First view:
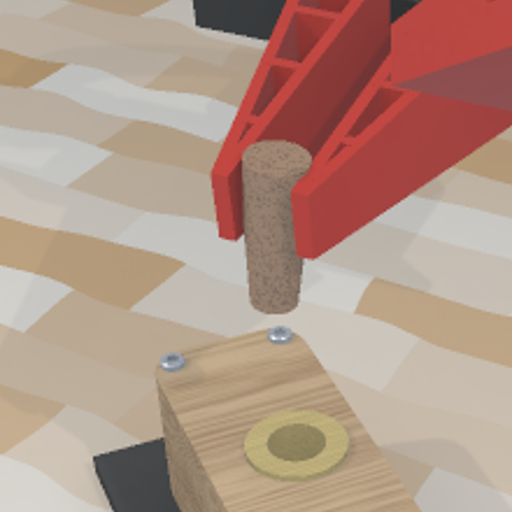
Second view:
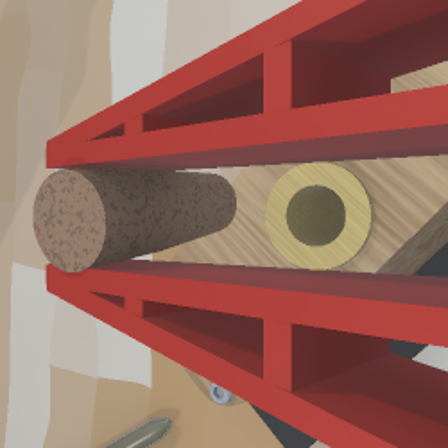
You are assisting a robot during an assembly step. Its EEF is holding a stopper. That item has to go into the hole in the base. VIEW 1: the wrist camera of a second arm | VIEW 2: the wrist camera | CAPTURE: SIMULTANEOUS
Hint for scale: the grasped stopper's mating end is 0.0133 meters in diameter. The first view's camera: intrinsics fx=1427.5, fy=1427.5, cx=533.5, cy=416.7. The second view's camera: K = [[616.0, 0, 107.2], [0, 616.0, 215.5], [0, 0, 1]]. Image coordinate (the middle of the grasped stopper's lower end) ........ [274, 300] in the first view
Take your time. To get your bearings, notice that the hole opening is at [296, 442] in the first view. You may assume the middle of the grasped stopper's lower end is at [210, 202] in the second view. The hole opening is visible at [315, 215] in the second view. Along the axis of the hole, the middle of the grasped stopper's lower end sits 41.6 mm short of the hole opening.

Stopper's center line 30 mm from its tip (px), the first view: [276, 183]
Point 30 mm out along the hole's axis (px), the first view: [290, 340]
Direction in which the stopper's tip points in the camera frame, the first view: [-0.13, 0.75, 0.65]
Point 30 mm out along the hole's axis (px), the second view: [250, 215]
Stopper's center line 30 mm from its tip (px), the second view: [97, 217]
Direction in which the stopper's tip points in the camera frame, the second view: [0.66, -0.09, 0.74]
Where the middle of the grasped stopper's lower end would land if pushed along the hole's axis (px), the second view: [307, 205]
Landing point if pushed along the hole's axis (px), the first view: [284, 444]

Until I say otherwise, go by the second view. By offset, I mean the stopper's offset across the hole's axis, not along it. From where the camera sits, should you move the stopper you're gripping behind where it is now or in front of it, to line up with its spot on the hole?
In front

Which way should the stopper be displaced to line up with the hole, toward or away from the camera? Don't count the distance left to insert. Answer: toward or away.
toward

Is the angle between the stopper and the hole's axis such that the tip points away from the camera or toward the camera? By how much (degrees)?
Toward, 0.2°

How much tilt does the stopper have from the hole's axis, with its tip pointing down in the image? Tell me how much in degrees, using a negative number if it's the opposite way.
-4.9

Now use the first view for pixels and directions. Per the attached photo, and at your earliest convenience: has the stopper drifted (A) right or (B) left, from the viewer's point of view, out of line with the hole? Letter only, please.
B
